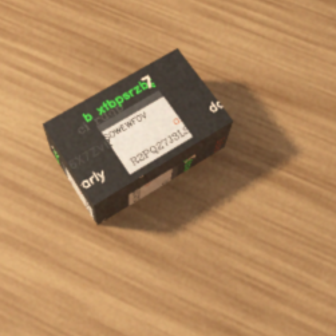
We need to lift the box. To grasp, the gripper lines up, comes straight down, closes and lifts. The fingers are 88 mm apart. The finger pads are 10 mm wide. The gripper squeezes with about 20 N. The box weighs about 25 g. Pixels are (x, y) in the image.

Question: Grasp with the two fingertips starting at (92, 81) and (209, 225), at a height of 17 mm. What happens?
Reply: It's held firmly, and lifts cleanly.
